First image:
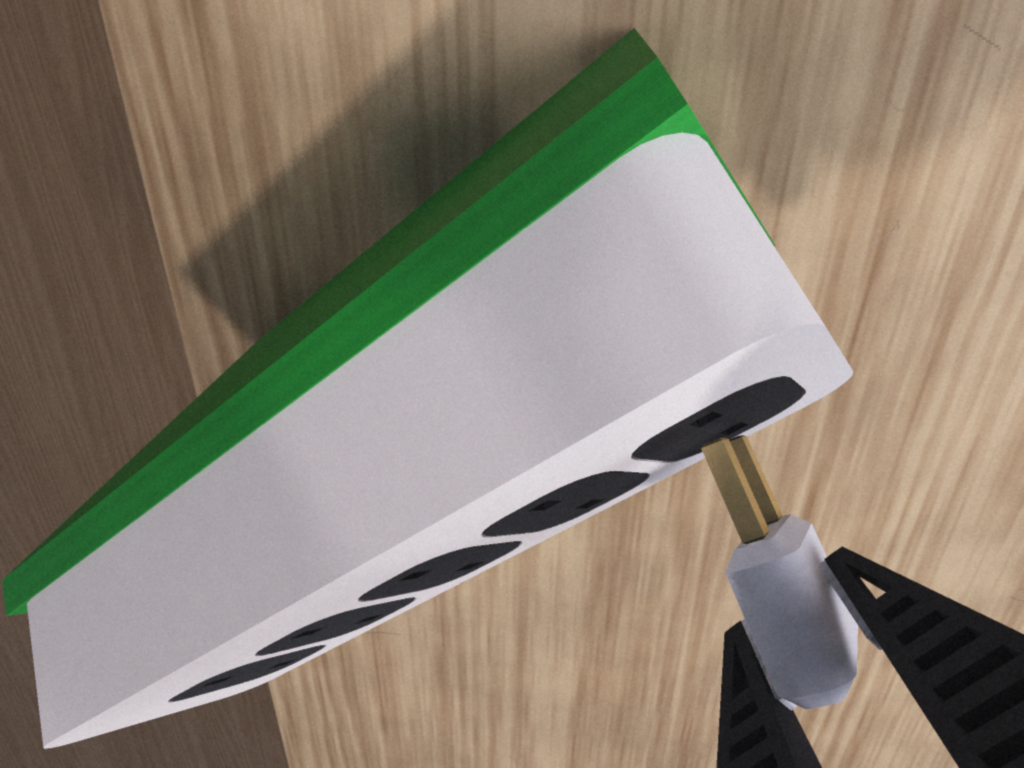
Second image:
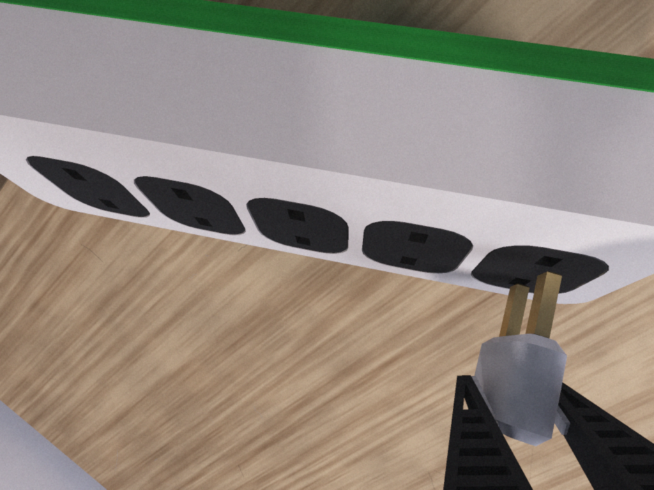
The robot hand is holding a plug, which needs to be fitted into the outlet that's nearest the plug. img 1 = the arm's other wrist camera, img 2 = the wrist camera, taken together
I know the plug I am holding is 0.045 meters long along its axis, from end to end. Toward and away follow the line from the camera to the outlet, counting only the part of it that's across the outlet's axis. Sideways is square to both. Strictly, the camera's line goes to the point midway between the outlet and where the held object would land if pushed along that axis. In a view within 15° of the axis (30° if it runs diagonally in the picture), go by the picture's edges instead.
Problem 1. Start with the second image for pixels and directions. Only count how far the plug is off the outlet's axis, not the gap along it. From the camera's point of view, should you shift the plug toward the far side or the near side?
The far side
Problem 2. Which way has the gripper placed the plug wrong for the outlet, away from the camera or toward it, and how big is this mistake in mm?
Toward the camera, 2.0 mm.
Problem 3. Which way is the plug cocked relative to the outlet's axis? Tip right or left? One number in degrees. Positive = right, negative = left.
8
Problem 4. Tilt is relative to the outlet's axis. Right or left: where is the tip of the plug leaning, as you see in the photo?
right
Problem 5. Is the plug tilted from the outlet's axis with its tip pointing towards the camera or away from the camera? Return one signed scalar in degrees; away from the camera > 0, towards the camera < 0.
-4
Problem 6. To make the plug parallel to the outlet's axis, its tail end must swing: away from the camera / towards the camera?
towards
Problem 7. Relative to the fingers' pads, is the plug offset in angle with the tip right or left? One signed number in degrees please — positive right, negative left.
18
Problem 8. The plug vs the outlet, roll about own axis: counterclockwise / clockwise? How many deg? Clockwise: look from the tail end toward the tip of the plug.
clockwise, 1 deg
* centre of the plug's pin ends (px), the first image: x=724, y=439
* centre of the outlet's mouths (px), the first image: x=721, y=424
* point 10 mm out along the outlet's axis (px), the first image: x=745, y=469
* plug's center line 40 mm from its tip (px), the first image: x=815, y=643
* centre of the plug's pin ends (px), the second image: x=533, y=280
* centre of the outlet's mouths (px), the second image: x=532, y=272
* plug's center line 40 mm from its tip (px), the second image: x=505, y=412
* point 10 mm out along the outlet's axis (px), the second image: x=530, y=303
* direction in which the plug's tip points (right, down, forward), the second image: [0.30, -0.93, 0.22]
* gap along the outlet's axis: 3.3 mm
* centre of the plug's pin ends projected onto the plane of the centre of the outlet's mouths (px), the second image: x=534, y=270
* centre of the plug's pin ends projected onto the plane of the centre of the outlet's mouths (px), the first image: x=716, y=424
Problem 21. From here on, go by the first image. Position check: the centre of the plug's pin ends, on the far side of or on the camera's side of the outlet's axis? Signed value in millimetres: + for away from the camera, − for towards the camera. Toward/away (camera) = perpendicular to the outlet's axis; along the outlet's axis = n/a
-1.9
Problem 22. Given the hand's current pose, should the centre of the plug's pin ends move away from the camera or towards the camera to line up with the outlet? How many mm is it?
away, 1.9 mm
